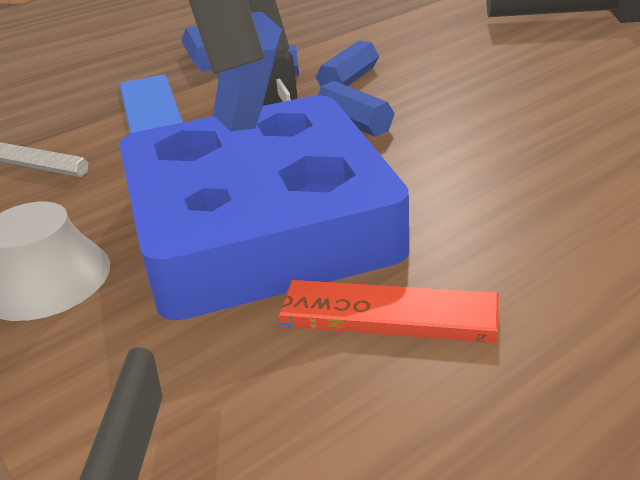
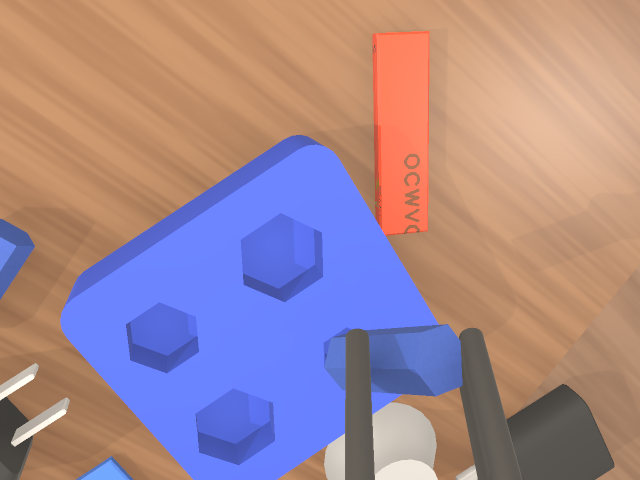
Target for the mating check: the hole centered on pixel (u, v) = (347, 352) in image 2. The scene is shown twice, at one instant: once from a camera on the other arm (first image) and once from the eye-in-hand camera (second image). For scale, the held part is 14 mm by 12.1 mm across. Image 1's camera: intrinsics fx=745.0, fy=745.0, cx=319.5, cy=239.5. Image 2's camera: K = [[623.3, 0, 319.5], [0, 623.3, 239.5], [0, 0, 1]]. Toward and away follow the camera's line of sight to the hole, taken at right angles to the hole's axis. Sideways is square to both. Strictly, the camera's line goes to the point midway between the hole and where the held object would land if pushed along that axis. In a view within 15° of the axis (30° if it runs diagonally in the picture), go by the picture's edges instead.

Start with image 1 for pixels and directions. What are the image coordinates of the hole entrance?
(207, 198)

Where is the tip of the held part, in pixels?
(237, 112)

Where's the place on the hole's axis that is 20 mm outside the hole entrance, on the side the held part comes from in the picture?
(195, 136)

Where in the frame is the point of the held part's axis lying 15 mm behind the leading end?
(245, 76)

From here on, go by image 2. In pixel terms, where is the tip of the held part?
(348, 360)

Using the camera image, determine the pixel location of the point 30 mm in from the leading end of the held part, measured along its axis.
(437, 359)

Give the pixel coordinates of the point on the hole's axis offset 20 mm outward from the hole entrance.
(368, 388)

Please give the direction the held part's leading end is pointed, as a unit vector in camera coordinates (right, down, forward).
[-0.52, 0.16, 0.84]

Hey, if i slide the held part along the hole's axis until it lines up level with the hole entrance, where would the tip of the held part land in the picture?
(324, 318)

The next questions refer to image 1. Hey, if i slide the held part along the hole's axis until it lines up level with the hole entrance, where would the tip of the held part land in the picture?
(249, 189)

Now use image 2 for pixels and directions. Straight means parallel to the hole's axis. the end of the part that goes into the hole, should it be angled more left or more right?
right

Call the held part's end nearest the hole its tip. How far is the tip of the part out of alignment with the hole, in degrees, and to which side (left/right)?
29 degrees, left

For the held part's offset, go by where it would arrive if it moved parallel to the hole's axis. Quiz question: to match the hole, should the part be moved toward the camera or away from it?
Away from it

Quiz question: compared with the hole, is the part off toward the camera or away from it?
Toward it

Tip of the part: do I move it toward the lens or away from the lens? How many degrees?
Toward the lens, 12°

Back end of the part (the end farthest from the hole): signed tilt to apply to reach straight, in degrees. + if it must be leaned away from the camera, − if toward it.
12°

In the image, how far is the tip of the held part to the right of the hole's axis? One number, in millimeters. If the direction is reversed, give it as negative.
-0.6

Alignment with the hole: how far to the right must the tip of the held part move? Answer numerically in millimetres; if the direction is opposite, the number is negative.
0.6

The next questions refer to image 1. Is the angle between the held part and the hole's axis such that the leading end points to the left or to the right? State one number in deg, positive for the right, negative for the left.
-12

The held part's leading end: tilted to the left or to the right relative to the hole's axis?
Left

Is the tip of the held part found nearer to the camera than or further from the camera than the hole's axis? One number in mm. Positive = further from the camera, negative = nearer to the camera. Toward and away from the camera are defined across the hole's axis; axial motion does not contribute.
1.2

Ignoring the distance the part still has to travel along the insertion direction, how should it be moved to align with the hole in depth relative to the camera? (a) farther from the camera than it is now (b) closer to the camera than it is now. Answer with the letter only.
b
